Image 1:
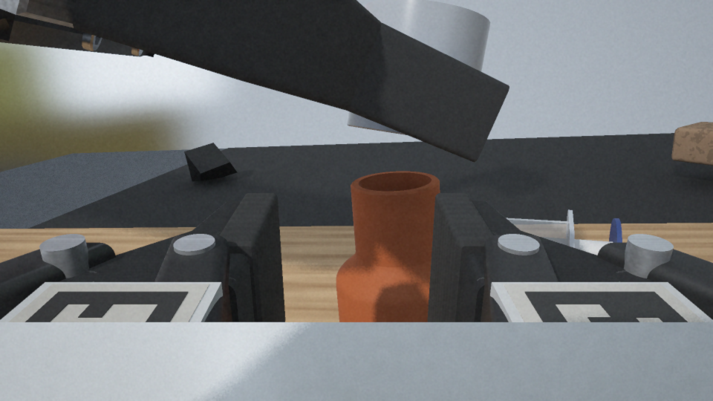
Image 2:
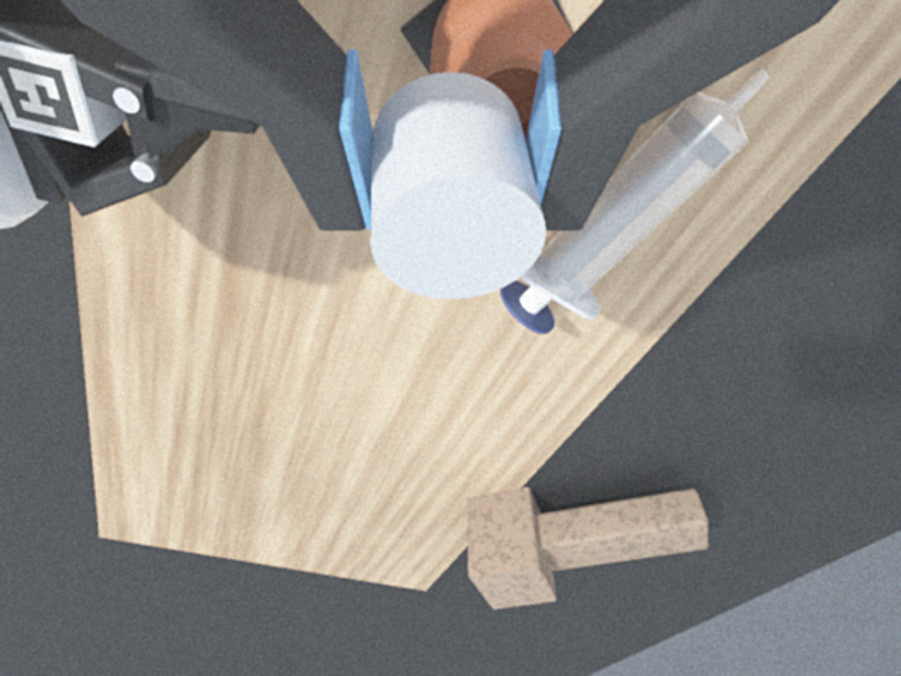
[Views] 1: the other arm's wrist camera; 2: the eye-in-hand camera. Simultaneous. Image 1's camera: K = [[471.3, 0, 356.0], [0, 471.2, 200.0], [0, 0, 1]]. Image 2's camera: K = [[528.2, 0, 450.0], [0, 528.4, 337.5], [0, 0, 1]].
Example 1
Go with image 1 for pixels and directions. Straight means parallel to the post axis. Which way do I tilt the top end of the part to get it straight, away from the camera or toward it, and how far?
Toward the camera, 8 degrees

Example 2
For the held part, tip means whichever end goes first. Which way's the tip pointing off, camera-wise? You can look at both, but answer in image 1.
Toward the camera.

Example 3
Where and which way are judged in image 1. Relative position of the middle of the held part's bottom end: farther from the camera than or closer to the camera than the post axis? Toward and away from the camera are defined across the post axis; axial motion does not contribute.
Closer

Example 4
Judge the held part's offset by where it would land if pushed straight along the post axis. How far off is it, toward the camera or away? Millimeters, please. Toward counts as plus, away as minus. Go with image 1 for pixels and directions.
+13.4 mm

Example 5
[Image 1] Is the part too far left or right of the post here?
right

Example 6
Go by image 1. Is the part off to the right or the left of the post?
It's off to the right.

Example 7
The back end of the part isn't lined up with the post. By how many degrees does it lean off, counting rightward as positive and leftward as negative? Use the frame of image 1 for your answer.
+12°
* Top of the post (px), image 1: x=394, y=181
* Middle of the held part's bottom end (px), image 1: x=406, y=134
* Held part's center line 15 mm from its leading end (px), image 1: x=417, y=69
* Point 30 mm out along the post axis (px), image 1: x=388, y=66
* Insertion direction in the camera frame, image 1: [0.07, 0.96, 0.28]
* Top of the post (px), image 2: x=512, y=117
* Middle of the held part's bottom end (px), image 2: x=447, y=143
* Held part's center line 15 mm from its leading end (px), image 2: x=453, y=197
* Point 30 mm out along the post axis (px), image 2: x=528, y=183
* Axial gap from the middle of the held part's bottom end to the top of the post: 14.6 mm
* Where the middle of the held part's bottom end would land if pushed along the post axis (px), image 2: x=447, y=115
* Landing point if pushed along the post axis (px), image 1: x=409, y=194

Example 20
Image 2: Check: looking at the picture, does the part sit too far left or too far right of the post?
Too far left

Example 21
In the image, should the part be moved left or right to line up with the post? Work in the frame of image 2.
Right
